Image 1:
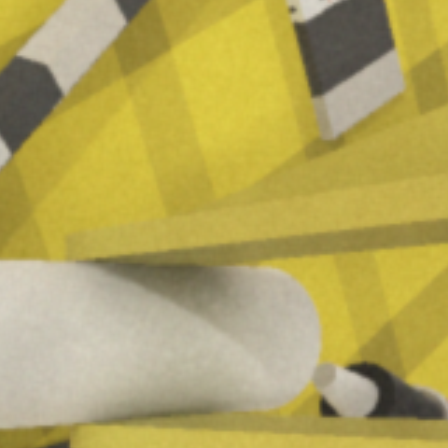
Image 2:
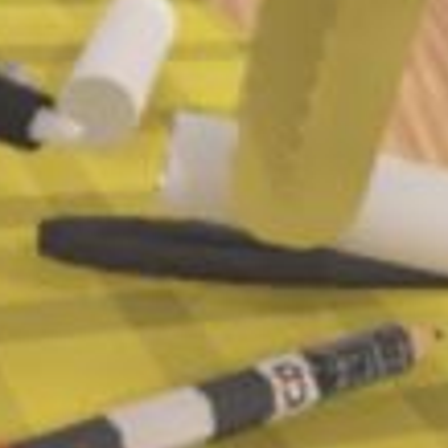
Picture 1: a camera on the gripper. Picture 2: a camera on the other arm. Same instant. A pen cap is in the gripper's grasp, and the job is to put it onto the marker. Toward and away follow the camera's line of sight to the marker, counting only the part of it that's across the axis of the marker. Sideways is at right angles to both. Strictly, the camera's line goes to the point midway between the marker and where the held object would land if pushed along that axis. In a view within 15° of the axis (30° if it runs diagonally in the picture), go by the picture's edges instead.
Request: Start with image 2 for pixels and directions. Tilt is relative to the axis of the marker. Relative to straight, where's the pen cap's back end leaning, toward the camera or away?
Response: It's leaning away from the camera.
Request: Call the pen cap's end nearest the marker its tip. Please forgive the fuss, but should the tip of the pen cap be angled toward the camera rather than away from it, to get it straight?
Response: No
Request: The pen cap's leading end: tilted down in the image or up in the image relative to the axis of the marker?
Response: down
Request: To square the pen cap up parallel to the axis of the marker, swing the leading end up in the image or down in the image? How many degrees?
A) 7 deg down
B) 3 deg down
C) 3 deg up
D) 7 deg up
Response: D
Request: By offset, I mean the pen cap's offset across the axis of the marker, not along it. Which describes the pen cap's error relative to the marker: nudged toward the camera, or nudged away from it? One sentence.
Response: It's nudged away from the camera.
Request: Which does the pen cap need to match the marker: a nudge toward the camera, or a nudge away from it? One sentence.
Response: It needs a nudge toward the camera.
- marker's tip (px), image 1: (323, 375)
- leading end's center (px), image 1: (260, 338)
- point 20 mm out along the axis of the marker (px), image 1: (231, 308)
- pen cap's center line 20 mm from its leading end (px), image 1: (135, 341)
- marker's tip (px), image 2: (81, 138)
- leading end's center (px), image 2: (165, 159)
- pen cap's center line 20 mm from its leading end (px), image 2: (287, 186)
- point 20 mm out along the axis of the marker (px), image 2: (190, 177)
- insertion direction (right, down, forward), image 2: [-0.90, -0.25, 0.35]
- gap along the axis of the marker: 14.6 mm
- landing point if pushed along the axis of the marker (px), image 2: (86, 131)
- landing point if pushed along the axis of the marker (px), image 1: (327, 386)
